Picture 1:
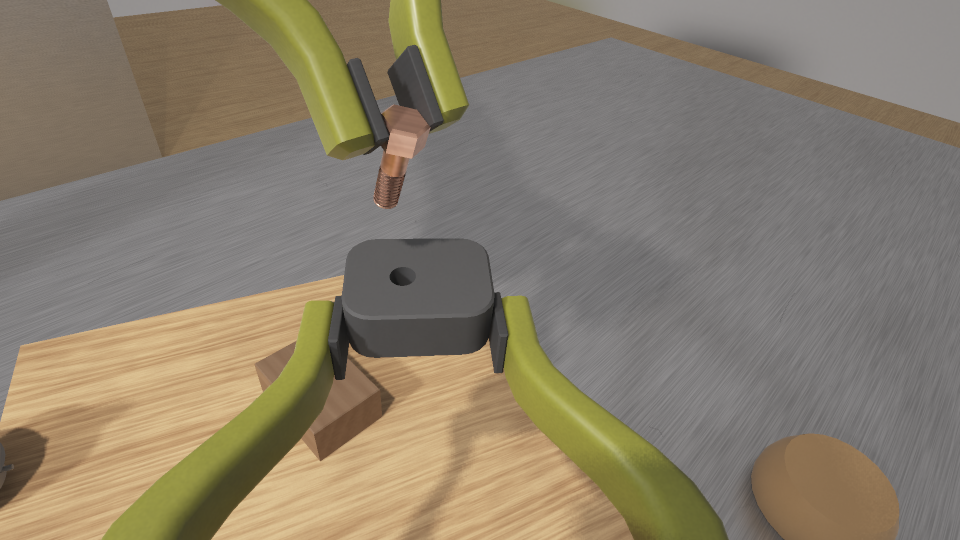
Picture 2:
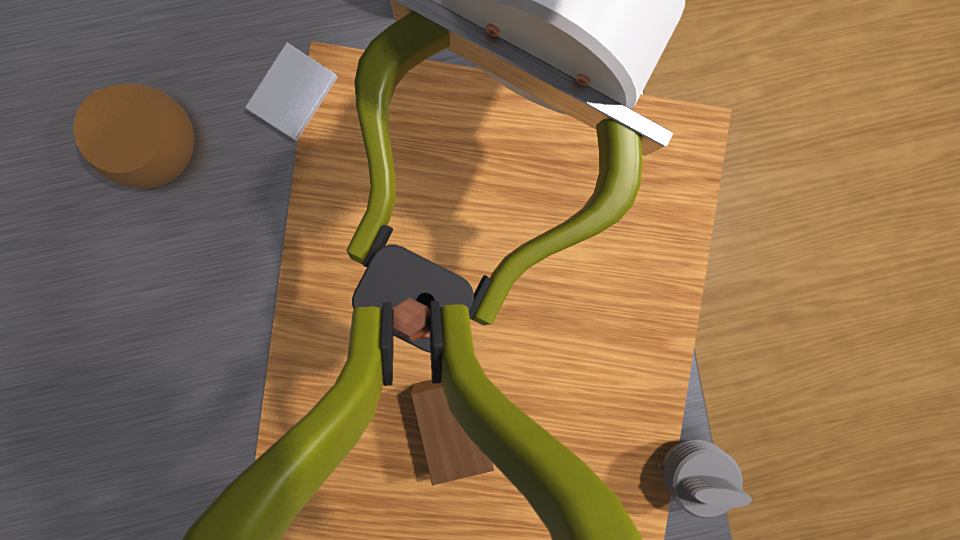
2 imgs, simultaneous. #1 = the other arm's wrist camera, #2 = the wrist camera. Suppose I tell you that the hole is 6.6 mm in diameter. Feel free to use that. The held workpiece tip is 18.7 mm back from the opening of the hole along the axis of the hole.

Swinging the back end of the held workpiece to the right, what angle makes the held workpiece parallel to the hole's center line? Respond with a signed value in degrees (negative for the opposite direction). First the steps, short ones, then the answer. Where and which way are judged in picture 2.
Tip at (424, 329)
20 mm back along its center line: (411, 319)
If it were straight, that would be at (423, 335)
The difference has a component of 11.6 px to the left
At about 3.82 px/mm, that's 11.6 / 3.82 = 3.0 mm
Its back end leans asin(3.0 / 20) = 9° that way, so its tip points to the right
=> 9

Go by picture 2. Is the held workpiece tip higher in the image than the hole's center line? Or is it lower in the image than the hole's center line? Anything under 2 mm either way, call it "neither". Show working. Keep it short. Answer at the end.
Tip at (424, 329), hole at (425, 302)
Gap along the axis ≈ 18.7 mm
Pushed straight in, it lands at (425, 325)
Its miss has a component of 23.1 px toward the bottom of the picture
Scale that way ≈ 2.96 px/mm
Offset = 23.1 / 2.96 = 7.8 mm
=> Lower

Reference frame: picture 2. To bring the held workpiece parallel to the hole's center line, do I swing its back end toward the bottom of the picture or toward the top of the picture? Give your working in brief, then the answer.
Tip at (424, 329)
20 mm back along its center line: (411, 319)
If it were straight, that would be at (423, 335)
The difference has a component of 15.4 px toward the top of the picture
At about 3.81 px/mm, that's 15.4 / 3.81 = 4.0 mm
Its back end leans asin(4.0 / 20) = 12° that way, so its tip points toward the bottom of the picture
=> Down
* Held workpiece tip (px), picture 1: (385, 200)
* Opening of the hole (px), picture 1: (402, 276)
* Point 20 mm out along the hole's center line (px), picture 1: (399, 215)
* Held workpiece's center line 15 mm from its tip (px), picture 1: (397, 151)
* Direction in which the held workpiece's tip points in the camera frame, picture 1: [-0.31, 0.60, 0.74]
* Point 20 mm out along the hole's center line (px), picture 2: (424, 303)
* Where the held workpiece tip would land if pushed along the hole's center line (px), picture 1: (389, 257)

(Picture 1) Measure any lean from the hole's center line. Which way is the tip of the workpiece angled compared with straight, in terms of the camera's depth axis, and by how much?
Away from the camera, 7°

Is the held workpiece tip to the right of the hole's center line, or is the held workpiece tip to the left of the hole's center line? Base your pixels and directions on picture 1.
Left
